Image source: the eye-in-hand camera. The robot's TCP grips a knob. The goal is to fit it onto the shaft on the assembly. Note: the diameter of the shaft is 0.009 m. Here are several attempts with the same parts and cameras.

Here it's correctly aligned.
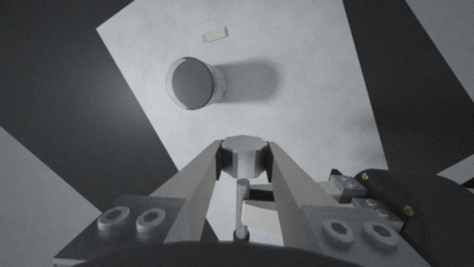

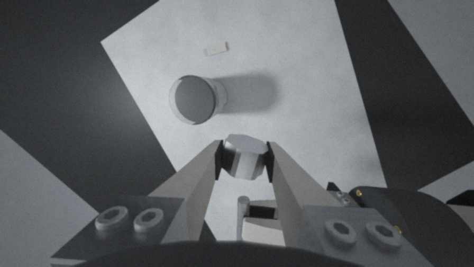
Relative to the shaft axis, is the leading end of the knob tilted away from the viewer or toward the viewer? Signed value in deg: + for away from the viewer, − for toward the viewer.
1
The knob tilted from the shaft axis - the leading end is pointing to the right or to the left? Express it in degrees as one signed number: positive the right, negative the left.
-13
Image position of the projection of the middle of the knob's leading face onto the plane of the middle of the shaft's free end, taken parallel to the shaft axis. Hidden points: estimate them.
[240, 201]
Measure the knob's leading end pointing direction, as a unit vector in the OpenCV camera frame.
[-0.23, 0.92, 0.31]

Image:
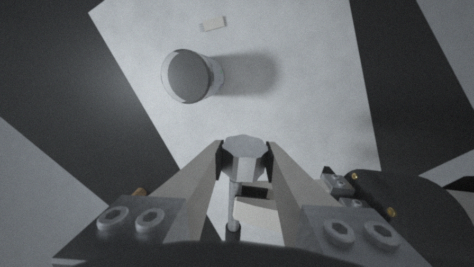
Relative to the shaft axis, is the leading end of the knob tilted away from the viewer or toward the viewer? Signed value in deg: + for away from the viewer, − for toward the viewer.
5
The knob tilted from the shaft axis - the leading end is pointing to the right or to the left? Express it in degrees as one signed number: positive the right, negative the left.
-2
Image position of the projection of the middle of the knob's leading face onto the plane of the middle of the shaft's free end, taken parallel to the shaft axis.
[241, 180]
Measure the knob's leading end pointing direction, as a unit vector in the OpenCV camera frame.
[-0.08, 0.89, 0.45]

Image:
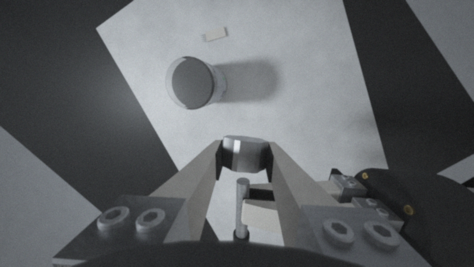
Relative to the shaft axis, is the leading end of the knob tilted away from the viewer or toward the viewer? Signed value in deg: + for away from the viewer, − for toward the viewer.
-12
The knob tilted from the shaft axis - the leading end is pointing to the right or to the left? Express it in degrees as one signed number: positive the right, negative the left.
-5
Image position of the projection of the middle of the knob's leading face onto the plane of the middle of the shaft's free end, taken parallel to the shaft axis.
[242, 182]
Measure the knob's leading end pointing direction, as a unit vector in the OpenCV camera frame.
[-0.11, 0.99, 0.10]

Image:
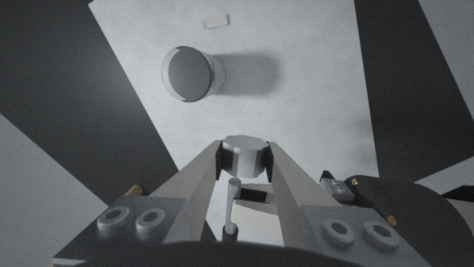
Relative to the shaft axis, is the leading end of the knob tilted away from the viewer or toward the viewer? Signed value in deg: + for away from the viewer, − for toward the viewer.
-6
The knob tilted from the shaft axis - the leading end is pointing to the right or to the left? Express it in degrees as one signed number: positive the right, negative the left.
0
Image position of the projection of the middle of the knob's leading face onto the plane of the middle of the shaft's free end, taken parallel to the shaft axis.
[240, 182]
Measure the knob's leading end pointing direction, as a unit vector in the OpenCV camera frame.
[-0.10, 0.96, 0.27]

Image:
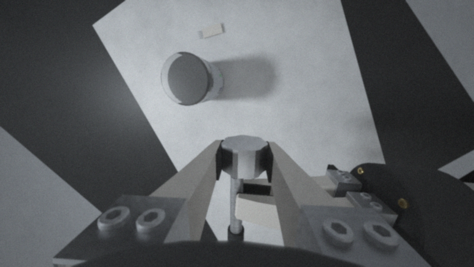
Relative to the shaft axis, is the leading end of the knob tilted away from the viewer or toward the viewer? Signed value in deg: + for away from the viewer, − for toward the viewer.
0
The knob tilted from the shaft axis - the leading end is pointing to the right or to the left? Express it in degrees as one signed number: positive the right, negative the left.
0
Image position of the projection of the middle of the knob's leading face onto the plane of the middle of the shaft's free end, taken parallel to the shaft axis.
[243, 176]
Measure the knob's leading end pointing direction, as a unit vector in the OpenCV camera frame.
[-0.02, 0.95, 0.30]
